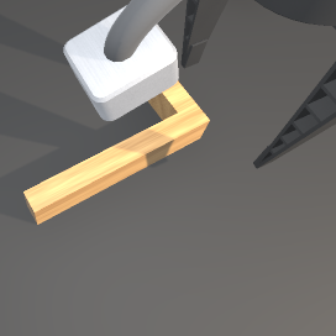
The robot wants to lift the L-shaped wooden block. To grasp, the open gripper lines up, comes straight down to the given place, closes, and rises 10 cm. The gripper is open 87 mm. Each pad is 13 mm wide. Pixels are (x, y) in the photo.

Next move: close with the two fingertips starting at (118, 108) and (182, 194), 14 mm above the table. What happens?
It's held firmly, and lifts cleanly.
